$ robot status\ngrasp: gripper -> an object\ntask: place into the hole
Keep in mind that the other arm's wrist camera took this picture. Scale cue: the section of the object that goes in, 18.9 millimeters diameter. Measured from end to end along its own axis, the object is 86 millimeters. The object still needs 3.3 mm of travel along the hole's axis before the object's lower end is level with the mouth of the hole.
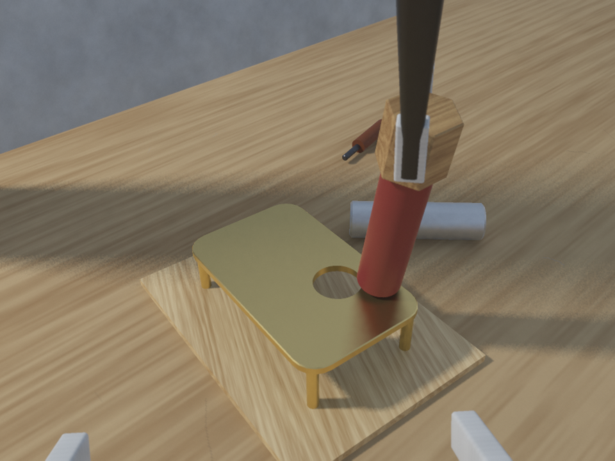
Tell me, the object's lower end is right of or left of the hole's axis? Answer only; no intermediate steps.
Right
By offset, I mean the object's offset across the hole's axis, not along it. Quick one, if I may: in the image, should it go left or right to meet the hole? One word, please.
left
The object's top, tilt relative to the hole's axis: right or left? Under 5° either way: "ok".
Right
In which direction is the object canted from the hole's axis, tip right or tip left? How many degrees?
Left, 6.8°
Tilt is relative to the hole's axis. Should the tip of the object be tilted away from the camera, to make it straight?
No
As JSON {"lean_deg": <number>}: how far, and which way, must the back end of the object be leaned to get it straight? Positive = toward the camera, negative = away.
{"lean_deg": -8.8}
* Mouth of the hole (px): (337, 281)
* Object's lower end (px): (379, 279)
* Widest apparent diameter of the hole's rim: 50 px
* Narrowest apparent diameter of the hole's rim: 33 px
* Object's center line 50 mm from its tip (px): (402, 192)
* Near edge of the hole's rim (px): (335, 298)
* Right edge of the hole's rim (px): (362, 283)
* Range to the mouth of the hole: 26.3 cm
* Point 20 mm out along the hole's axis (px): (337, 245)
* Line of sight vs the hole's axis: 47.9°
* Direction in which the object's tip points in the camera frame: [-0.09, 0.68, 0.72]
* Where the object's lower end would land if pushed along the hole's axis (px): (378, 285)
